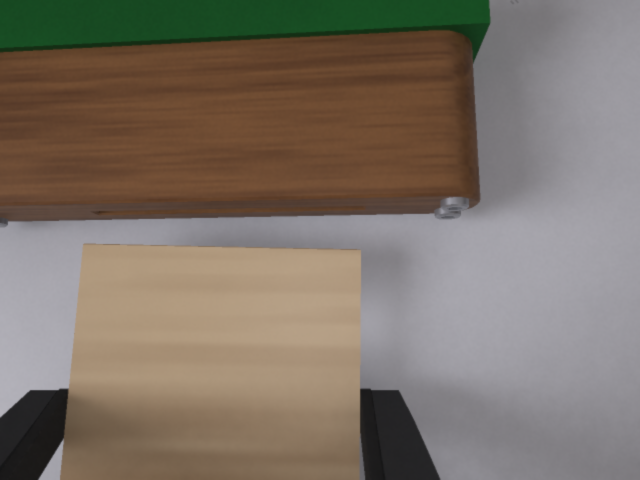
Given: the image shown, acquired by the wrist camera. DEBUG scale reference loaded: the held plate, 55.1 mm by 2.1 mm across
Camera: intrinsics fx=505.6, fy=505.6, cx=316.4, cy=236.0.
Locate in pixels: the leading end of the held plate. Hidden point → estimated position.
(222, 247)

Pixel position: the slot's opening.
(226, 210)

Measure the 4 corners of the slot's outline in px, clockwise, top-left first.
(92, 211), (363, 206), (363, 209), (99, 214)

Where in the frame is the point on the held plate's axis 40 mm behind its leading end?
(211, 458)

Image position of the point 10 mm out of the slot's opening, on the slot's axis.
(225, 259)

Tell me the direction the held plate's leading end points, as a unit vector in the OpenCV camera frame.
[0.02, -0.99, 0.16]

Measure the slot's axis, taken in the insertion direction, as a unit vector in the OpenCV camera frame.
[0.00, -0.99, 0.17]

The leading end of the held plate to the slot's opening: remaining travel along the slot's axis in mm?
8 mm

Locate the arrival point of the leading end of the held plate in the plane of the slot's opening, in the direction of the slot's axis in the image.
(224, 209)

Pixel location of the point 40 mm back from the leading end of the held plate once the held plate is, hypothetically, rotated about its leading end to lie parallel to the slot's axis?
(216, 458)

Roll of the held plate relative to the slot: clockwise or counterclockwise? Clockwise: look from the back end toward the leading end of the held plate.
clockwise

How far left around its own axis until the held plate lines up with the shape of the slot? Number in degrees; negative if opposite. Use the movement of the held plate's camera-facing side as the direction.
5.2

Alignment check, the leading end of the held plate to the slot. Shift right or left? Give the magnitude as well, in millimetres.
right, 1 mm

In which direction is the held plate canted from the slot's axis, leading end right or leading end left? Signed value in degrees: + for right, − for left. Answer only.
1.2

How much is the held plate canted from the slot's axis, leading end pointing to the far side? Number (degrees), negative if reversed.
-0.4

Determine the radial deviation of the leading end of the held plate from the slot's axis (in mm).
1 mm

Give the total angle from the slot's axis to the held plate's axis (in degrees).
1.2°
